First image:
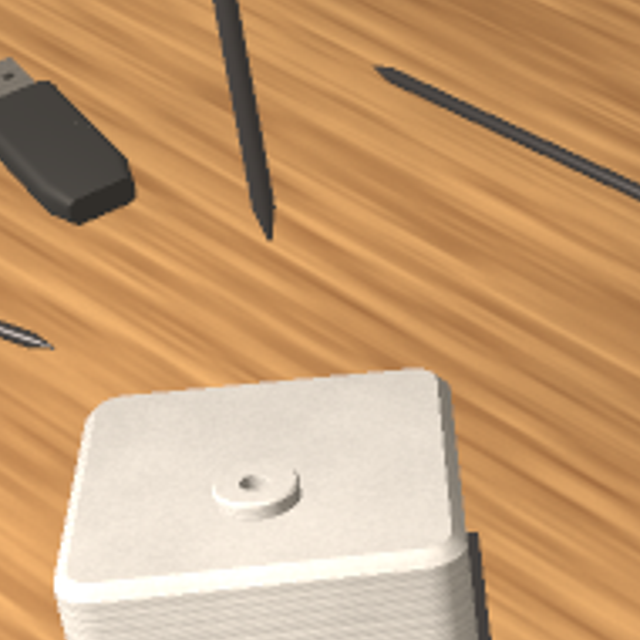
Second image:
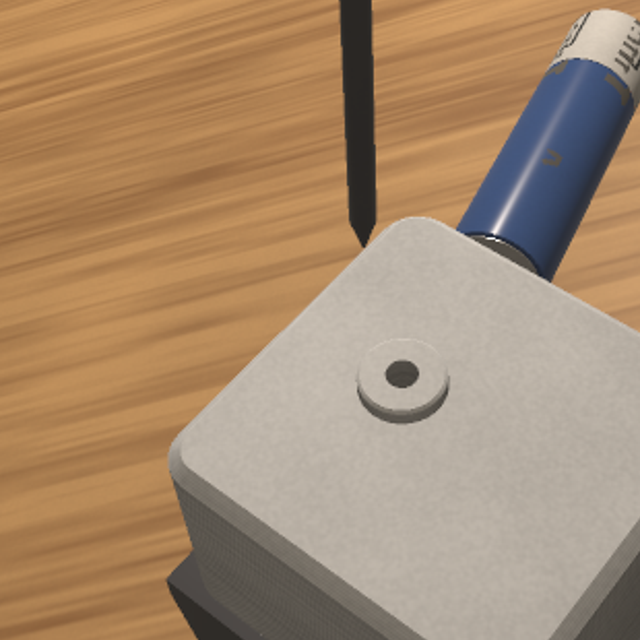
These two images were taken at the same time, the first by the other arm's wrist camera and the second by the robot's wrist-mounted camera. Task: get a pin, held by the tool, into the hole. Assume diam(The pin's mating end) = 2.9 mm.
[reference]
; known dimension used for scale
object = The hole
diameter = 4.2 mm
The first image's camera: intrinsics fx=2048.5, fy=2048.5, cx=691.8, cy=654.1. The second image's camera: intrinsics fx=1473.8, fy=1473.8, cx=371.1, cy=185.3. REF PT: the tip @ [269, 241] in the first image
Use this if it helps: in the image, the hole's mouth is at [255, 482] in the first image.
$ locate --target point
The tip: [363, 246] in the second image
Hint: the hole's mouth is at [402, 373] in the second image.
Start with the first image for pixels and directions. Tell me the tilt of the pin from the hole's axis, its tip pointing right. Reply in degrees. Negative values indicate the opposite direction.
1.4
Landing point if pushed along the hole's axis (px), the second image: [380, 418]
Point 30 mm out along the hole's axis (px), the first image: [218, 271]
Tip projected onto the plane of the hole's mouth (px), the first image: [306, 470]
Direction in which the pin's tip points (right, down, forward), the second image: [0.02, 0.67, 0.74]
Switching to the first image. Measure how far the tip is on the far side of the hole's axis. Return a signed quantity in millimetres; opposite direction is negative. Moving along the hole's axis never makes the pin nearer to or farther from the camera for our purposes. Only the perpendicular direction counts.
1
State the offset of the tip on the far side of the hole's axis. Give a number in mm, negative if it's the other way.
1
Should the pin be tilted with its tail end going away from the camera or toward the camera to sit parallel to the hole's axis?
Toward
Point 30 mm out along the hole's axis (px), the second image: [390, 215]
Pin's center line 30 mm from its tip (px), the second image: [356, 31]
